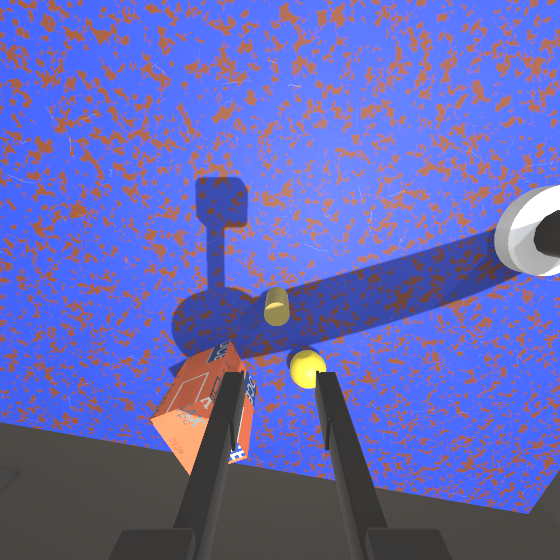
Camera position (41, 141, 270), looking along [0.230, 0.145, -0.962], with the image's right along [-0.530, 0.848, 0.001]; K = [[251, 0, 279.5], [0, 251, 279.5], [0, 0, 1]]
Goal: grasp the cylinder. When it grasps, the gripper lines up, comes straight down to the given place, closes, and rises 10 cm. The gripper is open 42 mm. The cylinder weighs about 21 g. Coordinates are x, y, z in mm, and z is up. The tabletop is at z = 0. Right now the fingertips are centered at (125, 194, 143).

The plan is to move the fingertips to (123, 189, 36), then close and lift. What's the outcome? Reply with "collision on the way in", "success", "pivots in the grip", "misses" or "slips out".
success

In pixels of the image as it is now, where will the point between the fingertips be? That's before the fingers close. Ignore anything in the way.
(277, 307)
